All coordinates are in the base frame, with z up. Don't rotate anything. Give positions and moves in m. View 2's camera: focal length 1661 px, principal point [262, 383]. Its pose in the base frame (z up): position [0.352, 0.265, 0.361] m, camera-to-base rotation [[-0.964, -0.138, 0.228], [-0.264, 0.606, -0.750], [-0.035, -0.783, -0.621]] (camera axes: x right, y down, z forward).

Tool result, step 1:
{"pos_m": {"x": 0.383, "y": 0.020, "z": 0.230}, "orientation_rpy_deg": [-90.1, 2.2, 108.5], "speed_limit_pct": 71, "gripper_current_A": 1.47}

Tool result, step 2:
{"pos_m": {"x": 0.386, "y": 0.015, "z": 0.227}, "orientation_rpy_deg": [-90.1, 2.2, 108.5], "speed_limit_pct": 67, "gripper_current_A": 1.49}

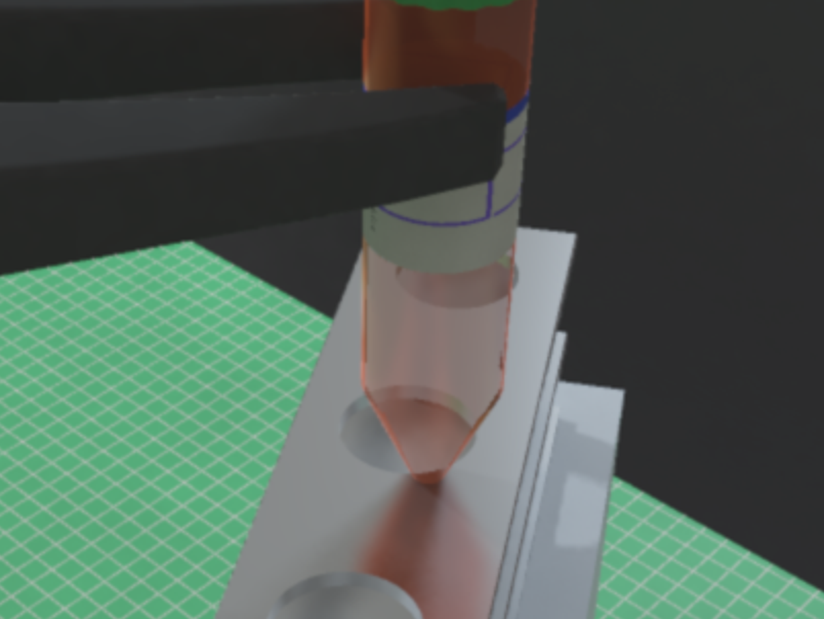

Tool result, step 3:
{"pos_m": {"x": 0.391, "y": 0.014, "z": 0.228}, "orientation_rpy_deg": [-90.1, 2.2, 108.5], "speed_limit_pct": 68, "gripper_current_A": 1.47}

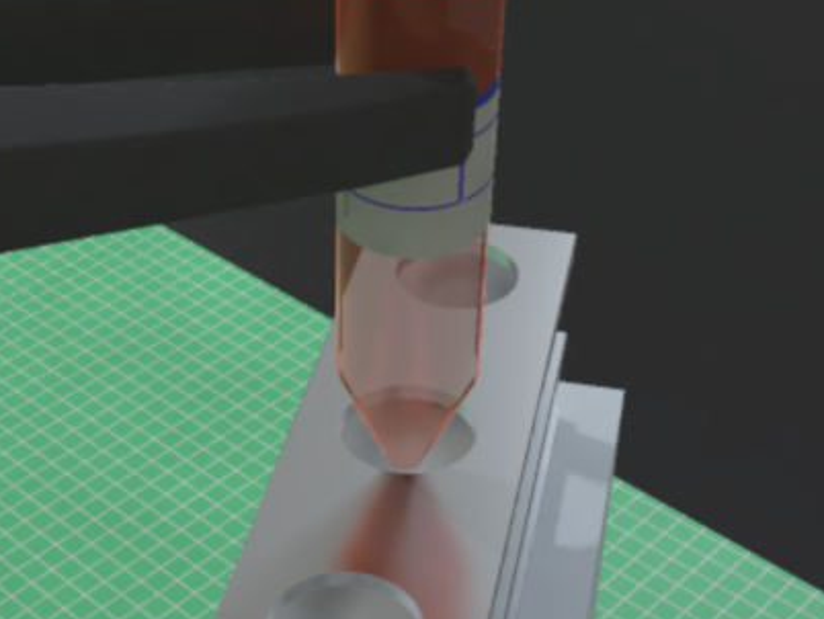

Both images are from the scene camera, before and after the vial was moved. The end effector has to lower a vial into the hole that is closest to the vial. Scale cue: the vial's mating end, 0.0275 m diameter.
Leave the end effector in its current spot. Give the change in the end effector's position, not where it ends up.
{"x": 0.000, "y": 0.000, "z": 0.000}

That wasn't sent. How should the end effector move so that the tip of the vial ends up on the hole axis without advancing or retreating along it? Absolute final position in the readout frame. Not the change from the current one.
{"x": 0.393, "y": 0.002, "z": 0.228}

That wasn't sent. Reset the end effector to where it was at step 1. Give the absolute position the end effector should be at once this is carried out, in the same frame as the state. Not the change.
{"x": 0.383, "y": 0.020, "z": 0.230}
